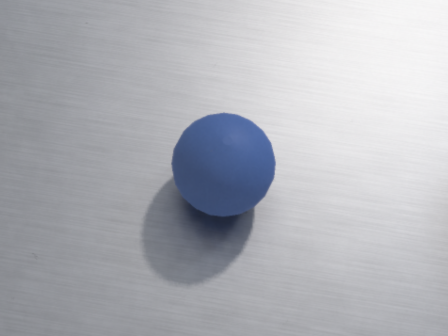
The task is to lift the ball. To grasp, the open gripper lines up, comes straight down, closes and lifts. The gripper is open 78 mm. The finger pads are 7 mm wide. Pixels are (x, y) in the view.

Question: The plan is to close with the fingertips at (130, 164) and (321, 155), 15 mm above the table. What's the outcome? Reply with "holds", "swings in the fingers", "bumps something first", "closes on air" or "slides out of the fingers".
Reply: holds
